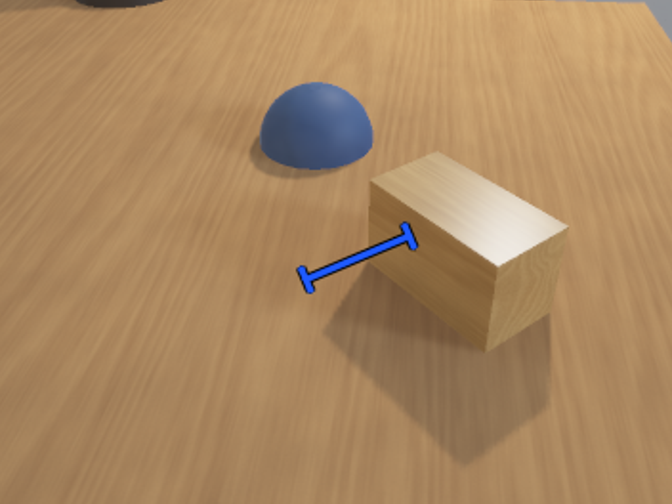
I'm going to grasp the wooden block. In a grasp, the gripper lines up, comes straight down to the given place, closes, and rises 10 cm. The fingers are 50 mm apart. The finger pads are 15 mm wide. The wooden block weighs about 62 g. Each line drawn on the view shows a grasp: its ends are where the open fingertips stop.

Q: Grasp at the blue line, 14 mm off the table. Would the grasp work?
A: No
